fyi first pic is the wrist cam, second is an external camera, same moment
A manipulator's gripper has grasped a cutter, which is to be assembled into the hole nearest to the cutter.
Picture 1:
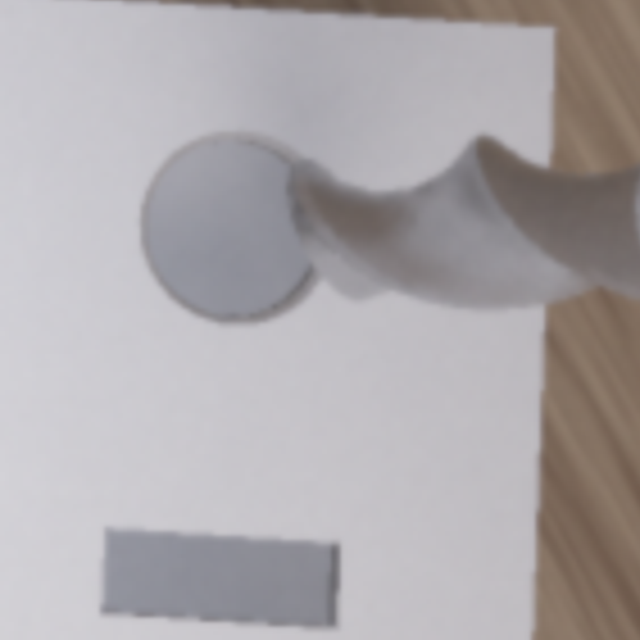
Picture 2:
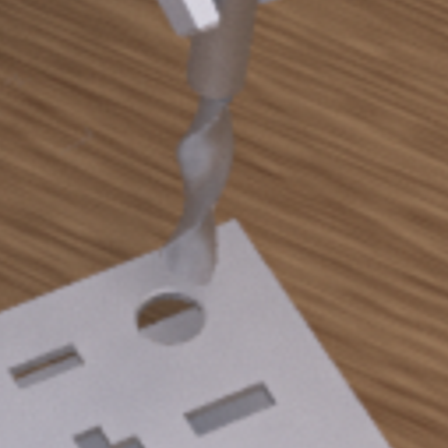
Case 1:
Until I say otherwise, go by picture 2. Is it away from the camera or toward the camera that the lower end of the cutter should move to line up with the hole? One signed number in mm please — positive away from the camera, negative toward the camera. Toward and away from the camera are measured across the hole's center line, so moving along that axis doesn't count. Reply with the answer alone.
-1.3

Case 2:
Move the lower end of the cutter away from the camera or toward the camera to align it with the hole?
toward

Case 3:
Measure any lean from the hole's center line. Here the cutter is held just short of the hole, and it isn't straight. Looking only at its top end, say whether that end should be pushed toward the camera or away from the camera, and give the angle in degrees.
Toward the camera, 3.9°

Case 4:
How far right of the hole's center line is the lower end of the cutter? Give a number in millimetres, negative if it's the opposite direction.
3.2

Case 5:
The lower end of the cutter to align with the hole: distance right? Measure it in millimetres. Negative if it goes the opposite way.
-3.2

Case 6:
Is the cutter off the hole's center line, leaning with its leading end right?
no

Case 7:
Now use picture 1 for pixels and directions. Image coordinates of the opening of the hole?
[237, 227]

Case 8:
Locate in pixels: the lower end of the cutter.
[331, 230]

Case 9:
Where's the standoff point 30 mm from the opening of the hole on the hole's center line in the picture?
[360, 215]

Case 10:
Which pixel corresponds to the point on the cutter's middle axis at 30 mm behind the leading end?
[560, 217]

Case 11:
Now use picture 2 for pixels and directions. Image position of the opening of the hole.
[170, 316]

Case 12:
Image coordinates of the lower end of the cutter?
[186, 271]

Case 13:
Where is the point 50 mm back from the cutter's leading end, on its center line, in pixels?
[217, 64]

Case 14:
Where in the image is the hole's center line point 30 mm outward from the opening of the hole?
[166, 207]

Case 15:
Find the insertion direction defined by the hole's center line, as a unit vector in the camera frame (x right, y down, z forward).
[0.01, 0.60, 0.80]

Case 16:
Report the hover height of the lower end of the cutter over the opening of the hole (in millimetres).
11.0 mm

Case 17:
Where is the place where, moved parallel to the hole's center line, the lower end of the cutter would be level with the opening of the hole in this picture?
[187, 310]

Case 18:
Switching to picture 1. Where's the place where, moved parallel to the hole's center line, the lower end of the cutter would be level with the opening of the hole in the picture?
[288, 233]
